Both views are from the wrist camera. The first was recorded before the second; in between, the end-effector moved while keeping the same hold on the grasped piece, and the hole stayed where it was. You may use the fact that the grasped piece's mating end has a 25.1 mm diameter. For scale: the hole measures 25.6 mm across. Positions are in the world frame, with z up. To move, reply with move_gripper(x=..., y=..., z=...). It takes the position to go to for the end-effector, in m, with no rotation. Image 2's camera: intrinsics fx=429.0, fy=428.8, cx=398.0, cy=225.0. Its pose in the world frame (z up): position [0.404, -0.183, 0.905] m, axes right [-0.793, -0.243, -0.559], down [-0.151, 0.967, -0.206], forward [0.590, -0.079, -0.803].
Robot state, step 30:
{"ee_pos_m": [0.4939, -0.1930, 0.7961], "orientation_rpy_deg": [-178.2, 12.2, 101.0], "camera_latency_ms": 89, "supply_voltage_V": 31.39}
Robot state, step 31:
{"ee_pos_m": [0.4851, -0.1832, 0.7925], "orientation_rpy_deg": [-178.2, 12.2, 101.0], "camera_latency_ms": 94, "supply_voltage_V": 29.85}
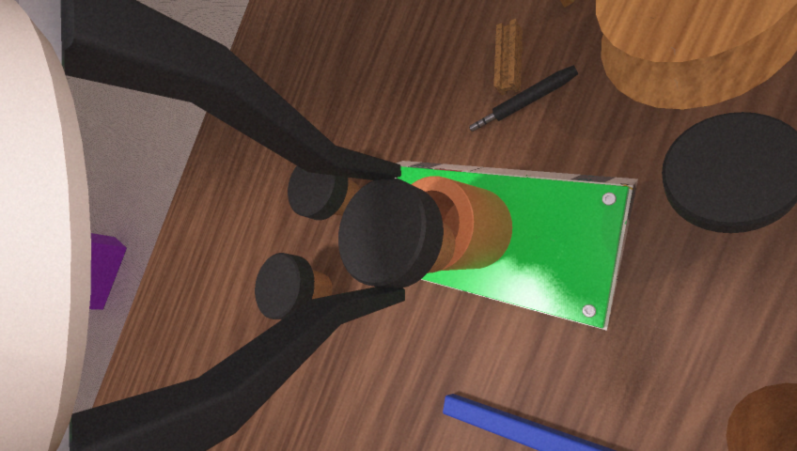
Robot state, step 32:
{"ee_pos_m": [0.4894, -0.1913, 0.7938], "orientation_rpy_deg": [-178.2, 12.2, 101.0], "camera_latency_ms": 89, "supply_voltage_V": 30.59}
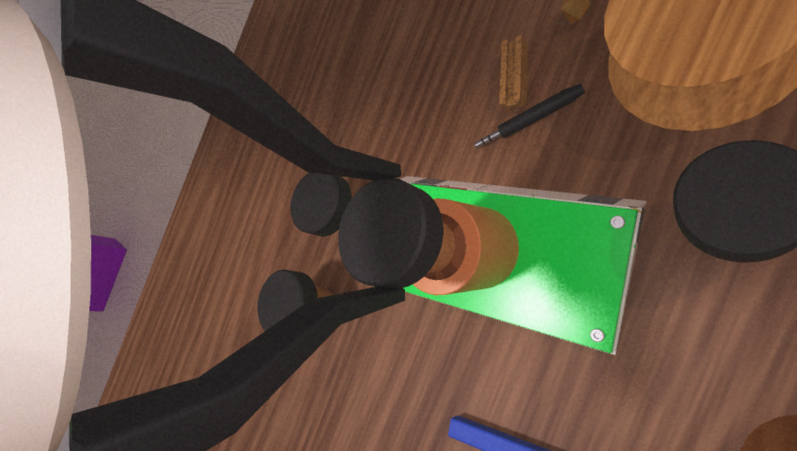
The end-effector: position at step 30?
[0.4939, -0.1930, 0.7961]
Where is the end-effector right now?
[0.4894, -0.1913, 0.7938]
